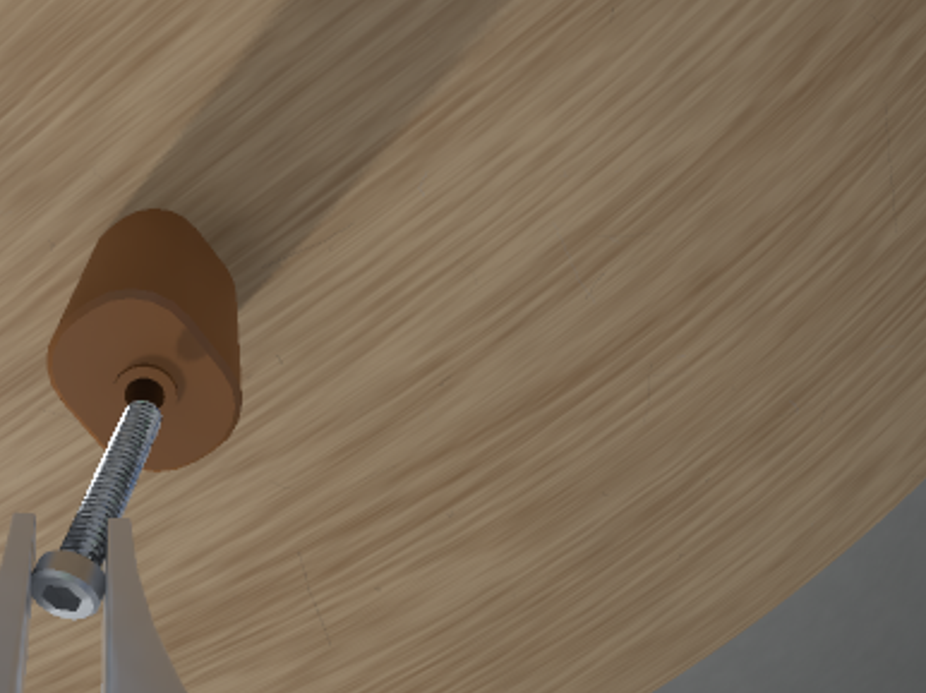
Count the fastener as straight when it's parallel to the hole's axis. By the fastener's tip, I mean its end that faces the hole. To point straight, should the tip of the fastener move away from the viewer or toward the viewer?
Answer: away
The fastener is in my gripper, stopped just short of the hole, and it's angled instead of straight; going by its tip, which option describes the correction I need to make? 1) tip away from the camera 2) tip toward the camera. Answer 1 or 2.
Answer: 1
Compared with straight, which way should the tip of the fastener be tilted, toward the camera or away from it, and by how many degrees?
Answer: Away from the camera, 12°
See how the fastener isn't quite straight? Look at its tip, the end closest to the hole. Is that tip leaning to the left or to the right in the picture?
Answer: Right
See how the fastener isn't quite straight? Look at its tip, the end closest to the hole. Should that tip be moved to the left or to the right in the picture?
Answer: Left
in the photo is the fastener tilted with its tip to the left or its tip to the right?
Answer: right
